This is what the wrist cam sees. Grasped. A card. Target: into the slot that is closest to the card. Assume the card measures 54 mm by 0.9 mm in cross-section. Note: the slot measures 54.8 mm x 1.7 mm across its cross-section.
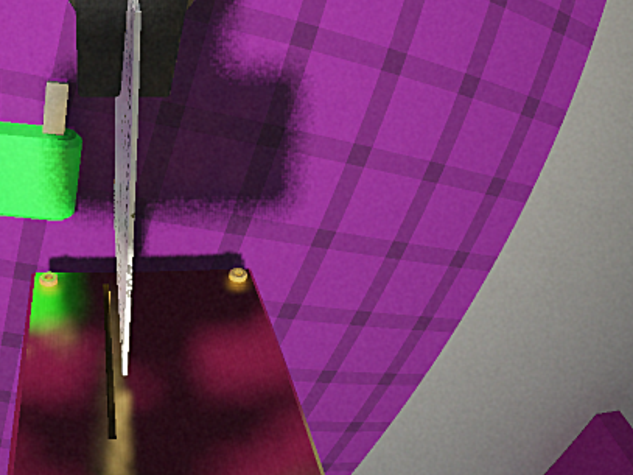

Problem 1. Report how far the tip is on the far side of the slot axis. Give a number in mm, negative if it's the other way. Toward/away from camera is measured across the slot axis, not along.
15
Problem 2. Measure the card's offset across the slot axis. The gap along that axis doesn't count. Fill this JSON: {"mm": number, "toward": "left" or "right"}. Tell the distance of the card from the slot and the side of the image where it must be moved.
{"mm": 2, "toward": "left"}
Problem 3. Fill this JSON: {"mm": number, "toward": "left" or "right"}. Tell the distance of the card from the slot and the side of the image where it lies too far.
{"mm": 2, "toward": "right"}
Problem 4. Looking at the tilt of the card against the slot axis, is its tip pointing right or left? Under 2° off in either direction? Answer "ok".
ok
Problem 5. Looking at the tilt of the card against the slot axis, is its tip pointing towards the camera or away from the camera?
away
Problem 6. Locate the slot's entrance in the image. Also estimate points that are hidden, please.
(108, 351)
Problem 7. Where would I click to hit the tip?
(119, 289)
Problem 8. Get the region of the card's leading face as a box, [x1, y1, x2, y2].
[114, 224, 126, 371]
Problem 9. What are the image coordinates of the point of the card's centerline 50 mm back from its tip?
(123, 126)
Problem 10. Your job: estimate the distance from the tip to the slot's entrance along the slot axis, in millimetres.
8 mm
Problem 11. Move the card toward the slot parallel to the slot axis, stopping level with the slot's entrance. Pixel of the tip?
(119, 311)
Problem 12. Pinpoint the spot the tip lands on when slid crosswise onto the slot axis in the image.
(109, 329)
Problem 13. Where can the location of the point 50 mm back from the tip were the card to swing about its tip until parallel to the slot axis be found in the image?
(123, 108)
